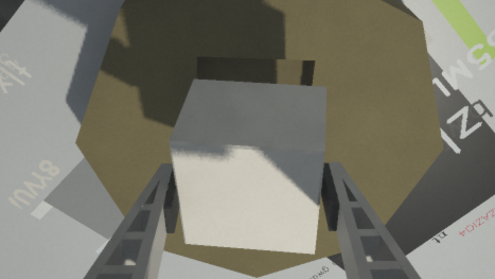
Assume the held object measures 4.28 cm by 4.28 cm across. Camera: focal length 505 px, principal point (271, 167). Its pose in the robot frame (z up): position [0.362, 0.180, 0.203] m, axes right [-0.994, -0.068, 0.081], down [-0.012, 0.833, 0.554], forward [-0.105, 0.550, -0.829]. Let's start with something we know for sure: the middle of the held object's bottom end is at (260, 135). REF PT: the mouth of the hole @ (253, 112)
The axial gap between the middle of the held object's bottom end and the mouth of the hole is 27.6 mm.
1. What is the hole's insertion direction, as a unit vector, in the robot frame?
[0.00, 0.00, -1.00]
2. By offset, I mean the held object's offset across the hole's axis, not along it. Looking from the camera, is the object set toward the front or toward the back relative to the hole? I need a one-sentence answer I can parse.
It is set toward the front.
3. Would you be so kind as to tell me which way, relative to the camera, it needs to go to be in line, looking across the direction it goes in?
Away from the camera
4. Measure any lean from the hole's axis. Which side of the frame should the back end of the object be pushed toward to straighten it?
Right
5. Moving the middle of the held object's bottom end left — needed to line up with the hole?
Yes
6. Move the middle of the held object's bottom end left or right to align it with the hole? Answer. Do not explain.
Left
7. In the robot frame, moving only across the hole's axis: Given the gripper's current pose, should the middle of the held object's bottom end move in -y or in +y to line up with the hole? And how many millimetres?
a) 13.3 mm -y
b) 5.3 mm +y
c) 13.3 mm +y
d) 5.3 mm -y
b
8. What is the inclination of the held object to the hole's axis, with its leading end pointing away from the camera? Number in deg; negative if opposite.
-6
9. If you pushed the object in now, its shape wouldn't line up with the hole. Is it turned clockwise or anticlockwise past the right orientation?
It's turned anticlockwise past it.
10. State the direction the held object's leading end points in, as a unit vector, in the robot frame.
[-0.17, -0.13, -0.98]
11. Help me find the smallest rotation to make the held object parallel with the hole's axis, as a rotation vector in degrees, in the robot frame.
[8, -10, 0]
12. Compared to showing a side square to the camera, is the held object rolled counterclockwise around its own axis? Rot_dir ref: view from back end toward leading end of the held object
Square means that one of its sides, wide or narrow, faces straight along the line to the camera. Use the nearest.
Yes
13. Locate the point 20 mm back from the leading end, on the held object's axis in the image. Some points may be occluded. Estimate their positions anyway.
(253, 172)
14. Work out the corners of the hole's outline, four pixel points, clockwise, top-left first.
(195, 56), (315, 60), (303, 159), (197, 158)
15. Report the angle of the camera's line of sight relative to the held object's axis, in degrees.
38
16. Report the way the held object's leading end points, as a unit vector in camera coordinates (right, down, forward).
[0.09, -0.65, 0.75]
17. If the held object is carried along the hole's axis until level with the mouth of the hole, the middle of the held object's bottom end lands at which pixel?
(255, 99)
